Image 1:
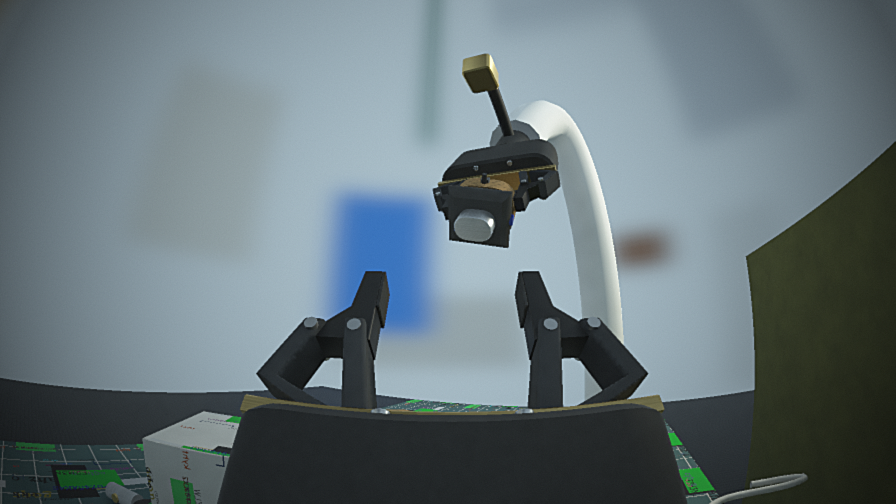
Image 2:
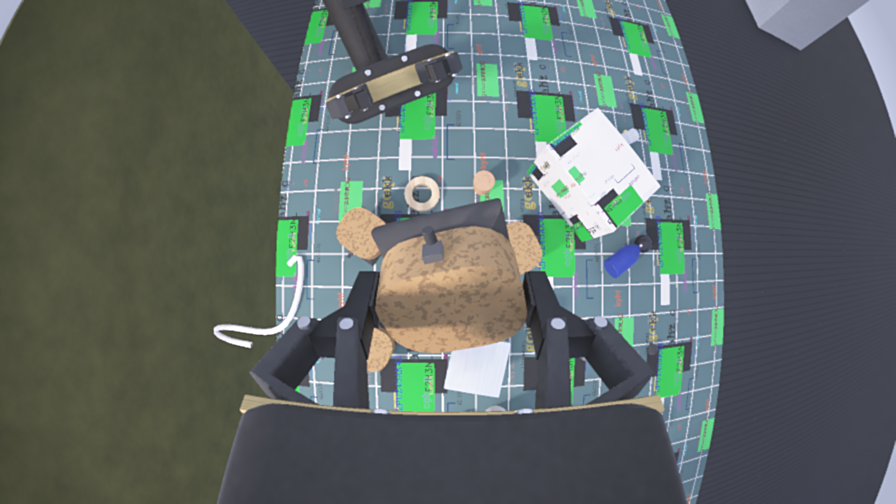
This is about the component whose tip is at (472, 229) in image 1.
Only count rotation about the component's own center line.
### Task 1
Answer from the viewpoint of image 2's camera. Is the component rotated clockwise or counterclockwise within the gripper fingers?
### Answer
Counterclockwise
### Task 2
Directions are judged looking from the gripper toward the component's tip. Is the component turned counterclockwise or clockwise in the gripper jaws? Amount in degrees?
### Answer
15° counterclockwise
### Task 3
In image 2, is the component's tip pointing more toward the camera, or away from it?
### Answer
Away
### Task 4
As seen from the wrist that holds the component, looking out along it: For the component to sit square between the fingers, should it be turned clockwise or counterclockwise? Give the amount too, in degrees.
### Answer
15° clockwise
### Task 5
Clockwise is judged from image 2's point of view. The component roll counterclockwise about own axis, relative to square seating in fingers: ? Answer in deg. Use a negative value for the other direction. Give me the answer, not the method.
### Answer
15
